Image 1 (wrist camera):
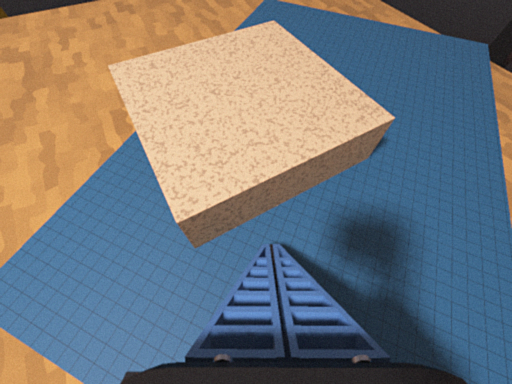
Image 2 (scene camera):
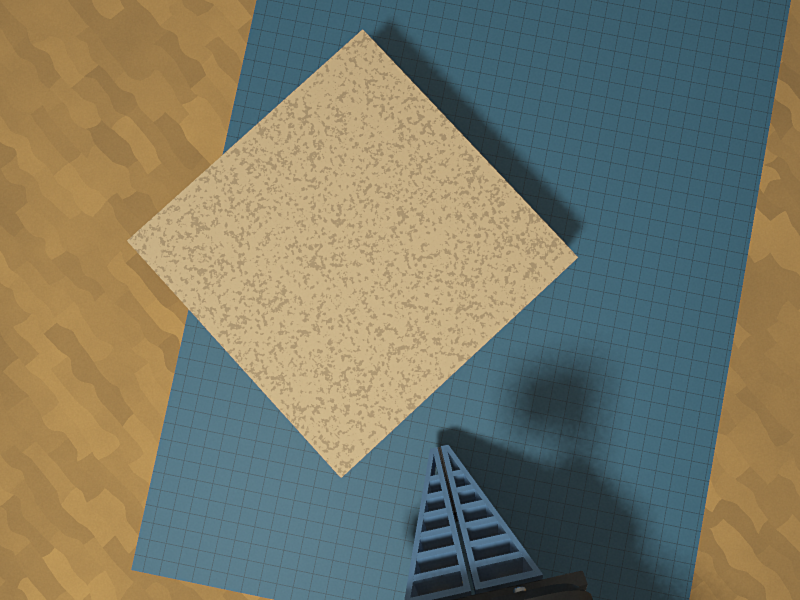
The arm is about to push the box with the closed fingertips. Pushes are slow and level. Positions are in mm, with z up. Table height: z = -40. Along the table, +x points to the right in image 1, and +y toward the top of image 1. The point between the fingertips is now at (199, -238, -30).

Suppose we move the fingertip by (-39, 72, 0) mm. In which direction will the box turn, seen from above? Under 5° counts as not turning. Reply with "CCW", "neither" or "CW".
CW

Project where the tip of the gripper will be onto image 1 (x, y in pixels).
(212, 153)

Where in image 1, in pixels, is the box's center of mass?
(241, 113)
